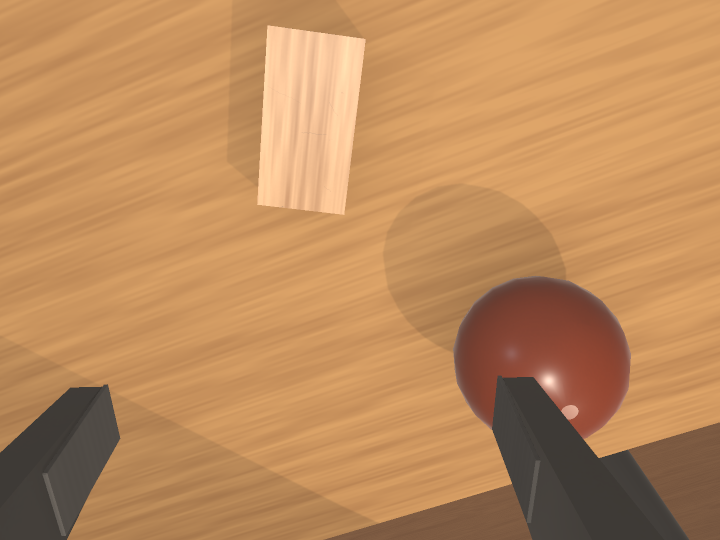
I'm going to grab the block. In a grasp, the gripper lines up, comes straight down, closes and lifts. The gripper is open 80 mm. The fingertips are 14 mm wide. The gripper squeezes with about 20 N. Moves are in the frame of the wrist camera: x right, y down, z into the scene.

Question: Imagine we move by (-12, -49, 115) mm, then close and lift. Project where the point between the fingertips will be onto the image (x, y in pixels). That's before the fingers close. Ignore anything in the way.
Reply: (305, 221)

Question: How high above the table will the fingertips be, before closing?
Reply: 8 mm

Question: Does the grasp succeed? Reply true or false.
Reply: false

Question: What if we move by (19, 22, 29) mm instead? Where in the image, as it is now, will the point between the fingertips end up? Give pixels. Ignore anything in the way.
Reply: (387, 462)

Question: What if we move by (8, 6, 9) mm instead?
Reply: (344, 425)

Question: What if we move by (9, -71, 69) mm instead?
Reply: (352, 143)

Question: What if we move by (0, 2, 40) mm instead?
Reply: (319, 380)
